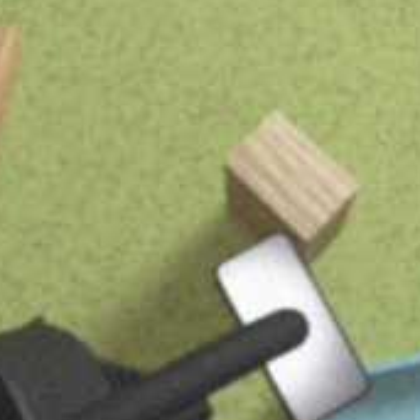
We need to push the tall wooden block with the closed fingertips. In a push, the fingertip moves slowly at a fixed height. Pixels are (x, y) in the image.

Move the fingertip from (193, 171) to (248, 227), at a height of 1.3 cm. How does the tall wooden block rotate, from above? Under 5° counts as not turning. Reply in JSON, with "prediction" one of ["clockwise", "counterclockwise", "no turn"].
{"prediction": "counterclockwise"}
